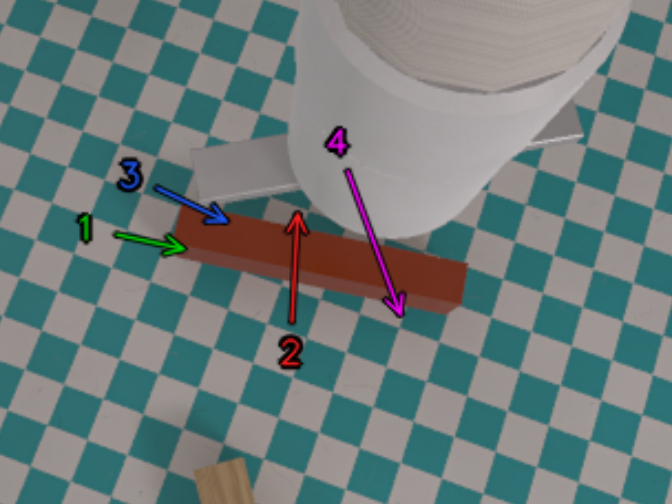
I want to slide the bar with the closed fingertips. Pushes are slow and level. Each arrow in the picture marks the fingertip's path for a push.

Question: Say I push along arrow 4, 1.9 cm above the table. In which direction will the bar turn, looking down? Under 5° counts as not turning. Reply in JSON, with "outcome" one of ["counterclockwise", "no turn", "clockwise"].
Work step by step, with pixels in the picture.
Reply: The push goes from (347, 170) to (400, 313).
In the picture, it goes mostly down.
The center of mass is at (317, 260).
The push's line passes right of the center of mass.
Pushing down, right of the center of mass, turns it clockwise.
Answer: {"outcome": "clockwise"}
